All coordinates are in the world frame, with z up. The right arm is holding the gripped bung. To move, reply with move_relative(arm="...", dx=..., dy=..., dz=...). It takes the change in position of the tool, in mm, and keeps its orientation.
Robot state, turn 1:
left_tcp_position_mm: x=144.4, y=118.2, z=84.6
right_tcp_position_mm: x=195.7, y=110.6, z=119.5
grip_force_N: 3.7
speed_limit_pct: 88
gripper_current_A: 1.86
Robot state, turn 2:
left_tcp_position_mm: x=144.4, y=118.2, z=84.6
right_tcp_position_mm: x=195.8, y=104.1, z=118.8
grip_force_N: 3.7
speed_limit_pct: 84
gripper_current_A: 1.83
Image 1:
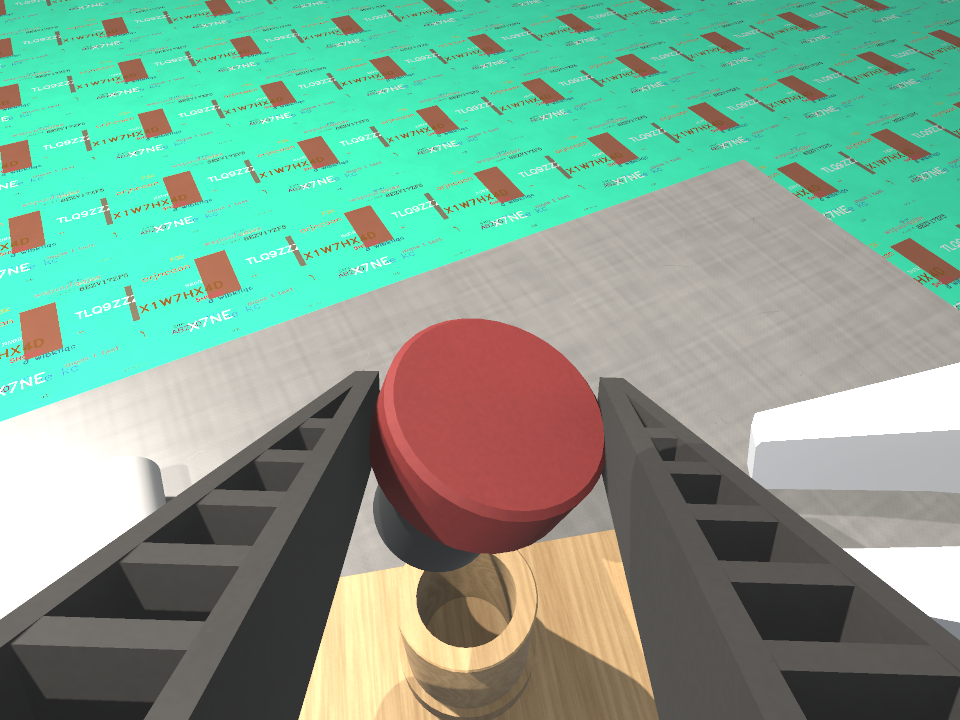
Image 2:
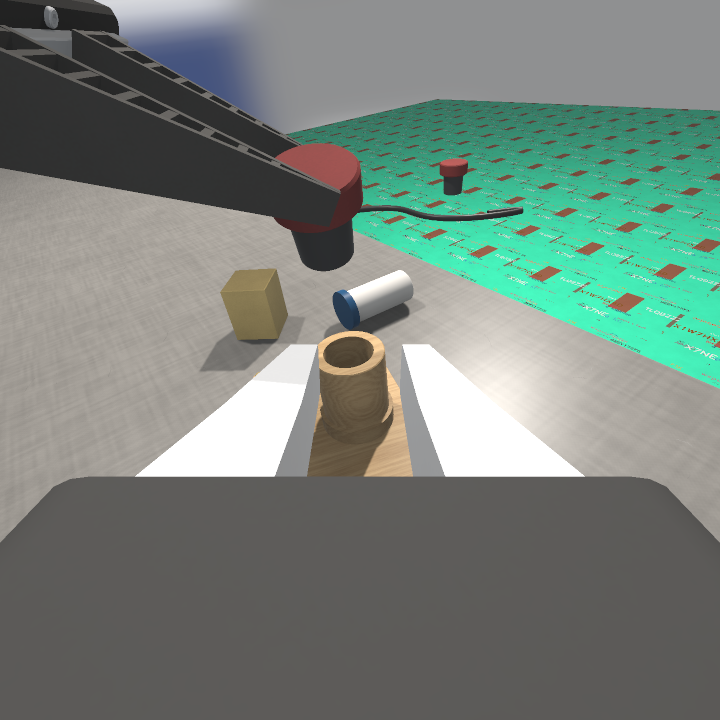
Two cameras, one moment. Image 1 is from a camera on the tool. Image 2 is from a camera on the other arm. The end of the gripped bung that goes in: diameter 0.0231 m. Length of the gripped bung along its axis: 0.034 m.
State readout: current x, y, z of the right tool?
x=195.8, y=104.1, z=118.8

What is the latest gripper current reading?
1.83 A

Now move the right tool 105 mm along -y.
move_relative(arm="right", dx=0.0, dy=-105.0, dz=0.0)
